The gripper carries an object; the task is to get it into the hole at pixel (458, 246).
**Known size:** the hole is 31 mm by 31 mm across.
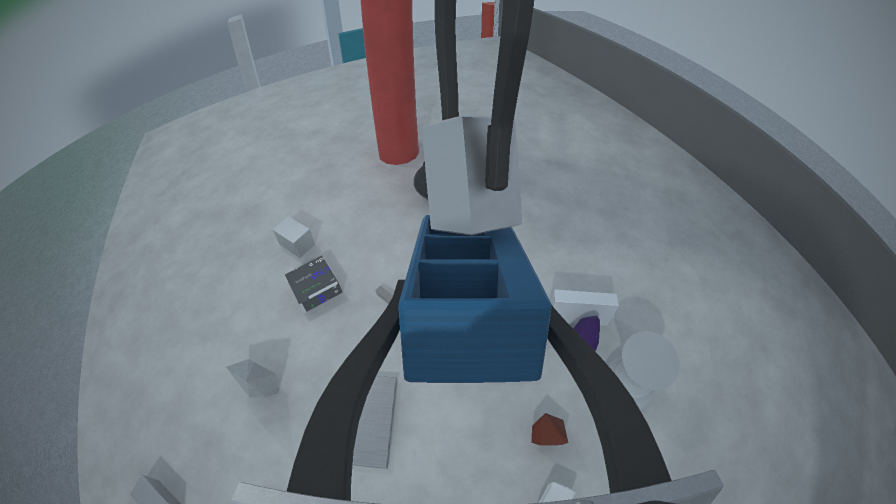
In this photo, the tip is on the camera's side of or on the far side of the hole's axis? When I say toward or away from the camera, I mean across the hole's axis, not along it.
far side

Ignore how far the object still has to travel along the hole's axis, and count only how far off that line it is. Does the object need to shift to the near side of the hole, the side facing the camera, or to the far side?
near

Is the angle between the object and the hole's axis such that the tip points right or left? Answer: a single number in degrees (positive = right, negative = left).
5

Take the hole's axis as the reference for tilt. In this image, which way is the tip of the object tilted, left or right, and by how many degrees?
Right, 5 degrees

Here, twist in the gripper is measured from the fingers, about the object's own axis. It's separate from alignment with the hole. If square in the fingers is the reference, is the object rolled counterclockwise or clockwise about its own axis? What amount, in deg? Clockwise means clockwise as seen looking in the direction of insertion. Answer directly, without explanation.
12 degrees counterclockwise

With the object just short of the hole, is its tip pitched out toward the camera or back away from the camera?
Out toward the camera

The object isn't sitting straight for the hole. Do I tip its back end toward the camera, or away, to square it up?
Toward

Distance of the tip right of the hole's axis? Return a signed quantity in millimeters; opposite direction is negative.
8

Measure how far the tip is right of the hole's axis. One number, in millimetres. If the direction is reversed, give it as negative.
8

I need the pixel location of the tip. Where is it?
(476,227)

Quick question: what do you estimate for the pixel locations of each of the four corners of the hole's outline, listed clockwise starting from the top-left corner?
(424,235), (490,235), (498,259), (419,259)

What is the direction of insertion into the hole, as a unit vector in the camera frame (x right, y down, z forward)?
[0.00, 0.94, 0.34]

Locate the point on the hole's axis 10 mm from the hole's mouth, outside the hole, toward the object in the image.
(458,224)

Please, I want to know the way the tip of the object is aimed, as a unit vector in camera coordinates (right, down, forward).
[0.09, 0.97, 0.22]

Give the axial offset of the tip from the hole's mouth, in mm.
5

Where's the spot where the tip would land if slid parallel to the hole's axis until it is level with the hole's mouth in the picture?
(476,236)

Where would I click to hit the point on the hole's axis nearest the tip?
(458,236)
